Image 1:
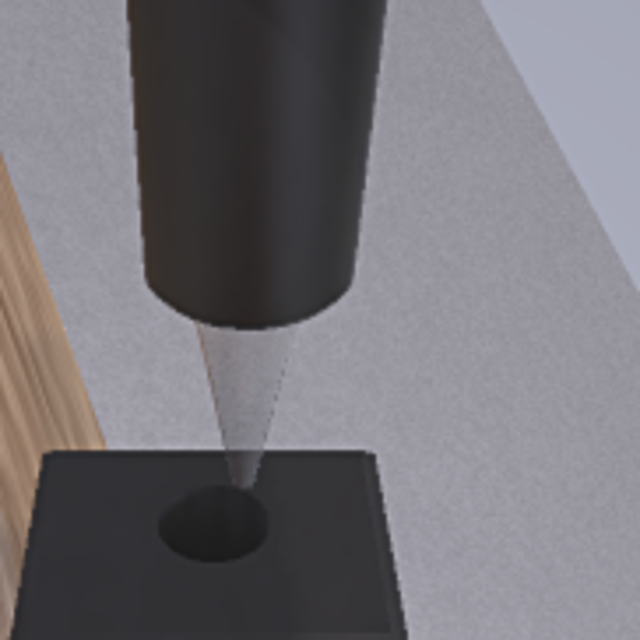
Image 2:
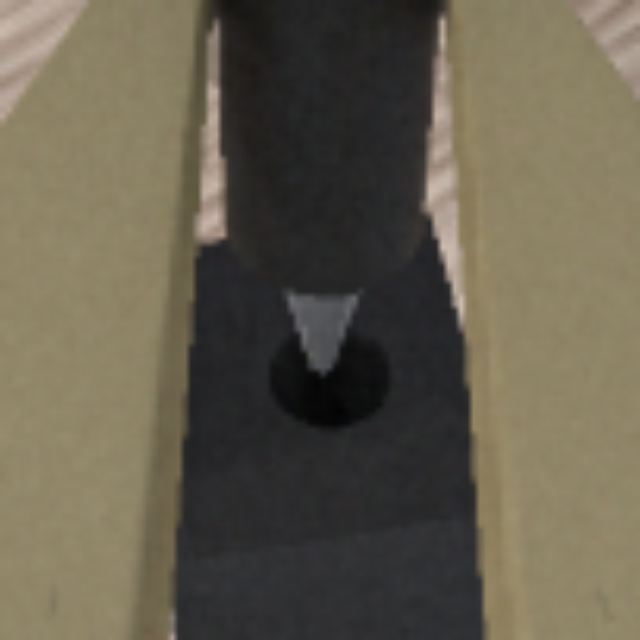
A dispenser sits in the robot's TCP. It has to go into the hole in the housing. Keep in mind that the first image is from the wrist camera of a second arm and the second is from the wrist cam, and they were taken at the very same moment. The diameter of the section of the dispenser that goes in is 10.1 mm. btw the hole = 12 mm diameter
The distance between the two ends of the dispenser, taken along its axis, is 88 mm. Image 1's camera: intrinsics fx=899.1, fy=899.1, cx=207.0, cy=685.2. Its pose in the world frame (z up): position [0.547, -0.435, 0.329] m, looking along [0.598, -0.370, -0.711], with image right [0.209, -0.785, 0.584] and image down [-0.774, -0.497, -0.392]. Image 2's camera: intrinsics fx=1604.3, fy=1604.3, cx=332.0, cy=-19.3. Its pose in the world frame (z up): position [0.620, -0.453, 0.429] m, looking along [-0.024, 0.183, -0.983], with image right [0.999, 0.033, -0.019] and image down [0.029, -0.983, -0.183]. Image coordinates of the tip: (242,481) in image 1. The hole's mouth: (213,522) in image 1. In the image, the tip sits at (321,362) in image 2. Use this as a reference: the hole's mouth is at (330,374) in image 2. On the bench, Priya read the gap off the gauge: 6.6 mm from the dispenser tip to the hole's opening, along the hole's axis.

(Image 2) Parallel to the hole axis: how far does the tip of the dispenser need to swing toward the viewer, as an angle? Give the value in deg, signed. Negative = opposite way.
-1

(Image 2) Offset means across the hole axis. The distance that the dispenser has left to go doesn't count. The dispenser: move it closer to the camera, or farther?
Farther

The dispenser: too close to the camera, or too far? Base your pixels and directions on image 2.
Too close

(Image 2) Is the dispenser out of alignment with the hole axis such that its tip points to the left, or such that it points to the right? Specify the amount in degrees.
Left, 1 degree

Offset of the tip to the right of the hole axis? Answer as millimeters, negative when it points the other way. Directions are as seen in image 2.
-0.9

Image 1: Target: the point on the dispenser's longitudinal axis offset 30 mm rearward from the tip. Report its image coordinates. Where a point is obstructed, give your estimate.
(251,149)

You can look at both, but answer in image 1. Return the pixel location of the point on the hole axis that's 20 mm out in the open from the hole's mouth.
(214,350)

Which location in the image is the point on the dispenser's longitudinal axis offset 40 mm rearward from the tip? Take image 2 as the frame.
(326,57)

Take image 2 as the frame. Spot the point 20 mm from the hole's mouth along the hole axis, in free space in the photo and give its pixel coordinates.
(331,246)

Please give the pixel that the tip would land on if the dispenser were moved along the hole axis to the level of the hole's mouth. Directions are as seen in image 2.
(321,402)

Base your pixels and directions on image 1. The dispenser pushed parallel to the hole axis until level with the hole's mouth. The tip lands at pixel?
(240,531)
